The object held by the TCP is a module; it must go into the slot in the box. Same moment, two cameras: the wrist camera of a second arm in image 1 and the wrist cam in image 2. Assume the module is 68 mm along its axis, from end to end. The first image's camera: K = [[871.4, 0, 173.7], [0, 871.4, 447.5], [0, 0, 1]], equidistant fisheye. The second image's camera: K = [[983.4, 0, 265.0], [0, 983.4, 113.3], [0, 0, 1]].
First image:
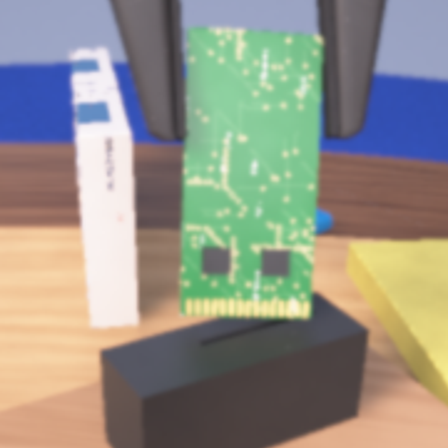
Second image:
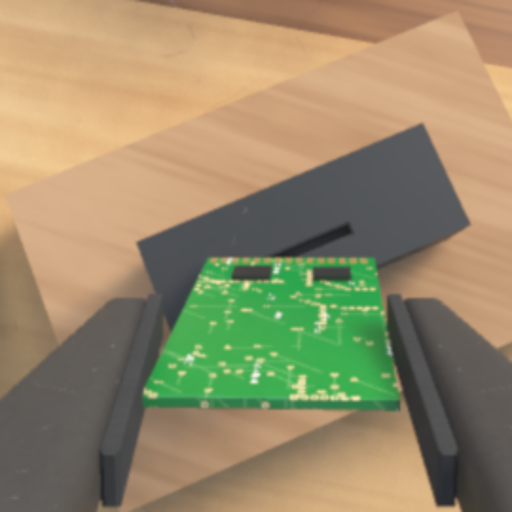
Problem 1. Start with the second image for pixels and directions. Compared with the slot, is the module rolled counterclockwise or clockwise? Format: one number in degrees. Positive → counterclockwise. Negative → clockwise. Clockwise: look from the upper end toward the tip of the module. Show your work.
Across its tip, its midline runs from [208, 261] to [374, 262]
Matched to the slot, that would run from [215, 292] to [367, 230]
So it's rolled about 23° clockwise
Answer: -23
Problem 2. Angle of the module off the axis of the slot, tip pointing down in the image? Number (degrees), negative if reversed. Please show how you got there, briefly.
Tip at [291, 261]
50 mm back along its center line: [277, 352]
If it were straight, that would be at [300, 229]
The difference has a component of 122.0 px down in the image
At about 7.28 px/mm, that's 122.0 / 7.28 = 16.8 mm
Its upper end leans asin(16.8 / 50) = 20° that way, so its tip points up in the image
Answer: -20
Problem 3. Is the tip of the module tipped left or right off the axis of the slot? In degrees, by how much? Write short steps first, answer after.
Tip at [291, 261]
50 mm back along its center line: [277, 352]
If it were straight, that would be at [300, 229]
The difference has a component of 23.0 px left
At about 7.18 px/mm, that's 23.0 / 7.18 = 3.2 mm
Its upper end leans asin(3.2 / 50) = 4° that way, so its tip points right
Answer: 4° right
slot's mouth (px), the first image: [258, 326]
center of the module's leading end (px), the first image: [245, 316]
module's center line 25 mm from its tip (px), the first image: [249, 211]
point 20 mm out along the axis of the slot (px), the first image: [261, 251]
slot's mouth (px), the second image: [274, 260]
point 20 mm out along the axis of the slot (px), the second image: [275, 249]
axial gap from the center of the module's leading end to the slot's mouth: 2.6 mm
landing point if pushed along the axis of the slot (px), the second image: [290, 262]
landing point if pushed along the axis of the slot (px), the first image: [245, 326]
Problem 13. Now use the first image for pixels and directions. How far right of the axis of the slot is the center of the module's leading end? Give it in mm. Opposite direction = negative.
-3.2
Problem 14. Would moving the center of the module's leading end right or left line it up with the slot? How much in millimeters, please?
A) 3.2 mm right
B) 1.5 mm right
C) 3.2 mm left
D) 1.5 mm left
A
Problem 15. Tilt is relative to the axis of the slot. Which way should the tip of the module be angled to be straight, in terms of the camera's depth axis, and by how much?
Away from the camera, 20°
